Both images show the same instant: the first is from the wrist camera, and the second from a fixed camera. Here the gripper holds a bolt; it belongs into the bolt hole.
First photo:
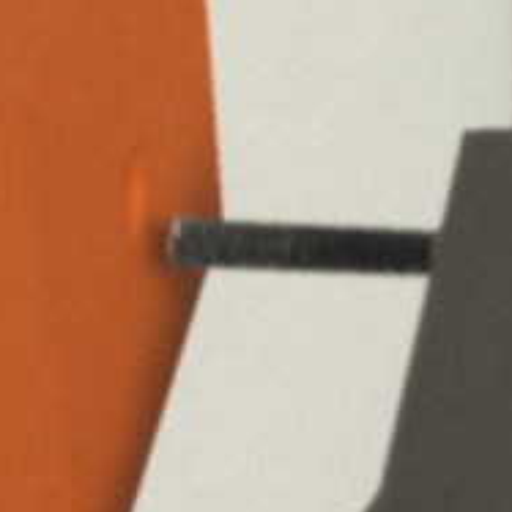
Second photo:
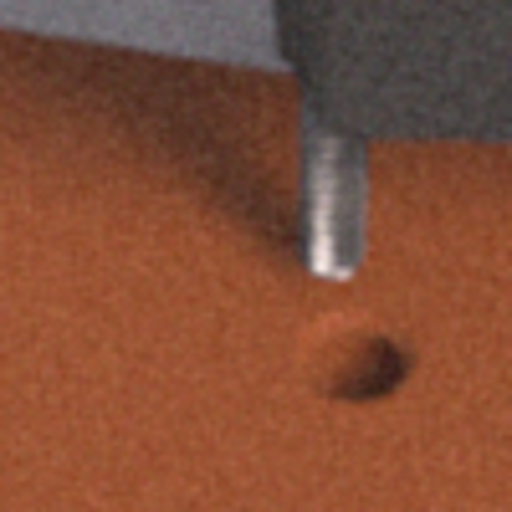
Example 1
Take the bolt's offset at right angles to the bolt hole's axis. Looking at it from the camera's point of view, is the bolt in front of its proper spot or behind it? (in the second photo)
behind
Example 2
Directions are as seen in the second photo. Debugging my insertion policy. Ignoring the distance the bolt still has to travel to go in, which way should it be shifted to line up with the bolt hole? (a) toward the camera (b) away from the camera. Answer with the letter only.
a
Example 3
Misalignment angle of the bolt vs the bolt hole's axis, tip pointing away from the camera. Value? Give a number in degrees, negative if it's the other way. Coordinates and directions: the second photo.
0
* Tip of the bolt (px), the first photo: [172, 242]
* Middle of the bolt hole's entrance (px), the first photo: [133, 194]
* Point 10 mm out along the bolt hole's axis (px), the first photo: [320, 202]
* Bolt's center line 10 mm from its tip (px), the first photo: [353, 250]
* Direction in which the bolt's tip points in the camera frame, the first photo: [-1.00, -0.04, 0.01]
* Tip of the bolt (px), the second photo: [331, 255]
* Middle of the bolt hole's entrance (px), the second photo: [355, 355]
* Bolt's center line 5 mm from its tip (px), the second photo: [333, 174]
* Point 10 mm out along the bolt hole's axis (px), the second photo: [359, 193]
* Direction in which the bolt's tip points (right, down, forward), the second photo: [-0.02, 0.51, 0.86]
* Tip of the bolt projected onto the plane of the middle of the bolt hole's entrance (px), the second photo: [331, 277]
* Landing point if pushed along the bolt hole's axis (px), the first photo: [147, 241]
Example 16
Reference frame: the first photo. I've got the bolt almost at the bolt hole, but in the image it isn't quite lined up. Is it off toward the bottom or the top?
bottom
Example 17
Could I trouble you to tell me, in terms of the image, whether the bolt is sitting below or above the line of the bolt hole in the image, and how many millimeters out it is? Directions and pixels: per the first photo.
Below, 2.5 mm
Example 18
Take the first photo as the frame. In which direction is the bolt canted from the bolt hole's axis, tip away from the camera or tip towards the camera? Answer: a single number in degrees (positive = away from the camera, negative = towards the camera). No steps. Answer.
0
